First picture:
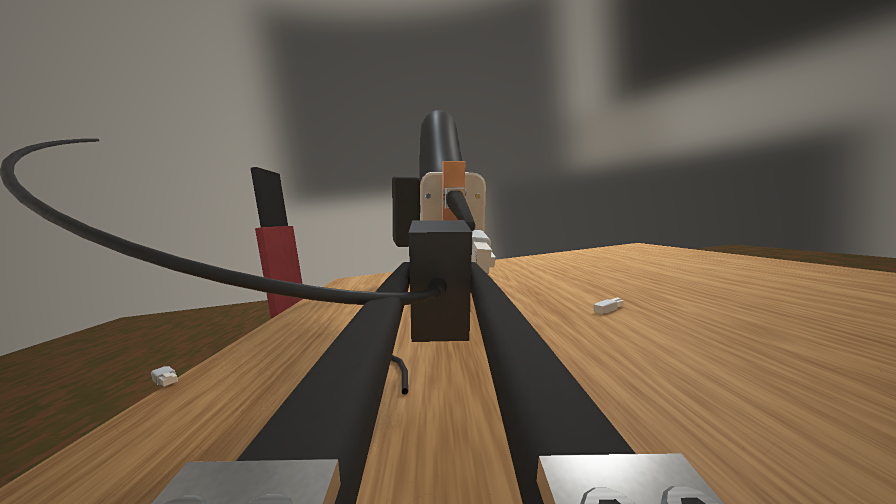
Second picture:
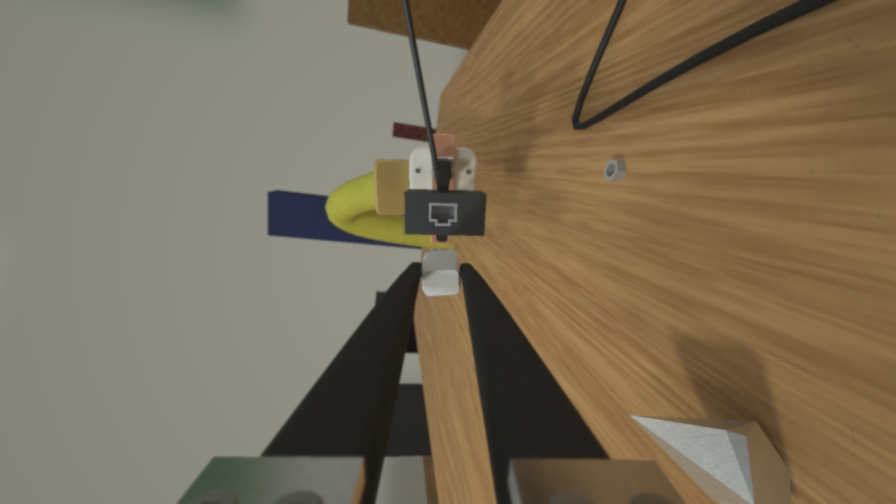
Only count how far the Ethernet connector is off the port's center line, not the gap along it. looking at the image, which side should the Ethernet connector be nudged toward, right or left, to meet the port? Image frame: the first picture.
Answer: left
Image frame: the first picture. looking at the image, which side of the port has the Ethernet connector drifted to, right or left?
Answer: right
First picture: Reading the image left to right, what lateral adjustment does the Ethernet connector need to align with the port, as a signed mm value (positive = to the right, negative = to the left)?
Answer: -20.4 mm
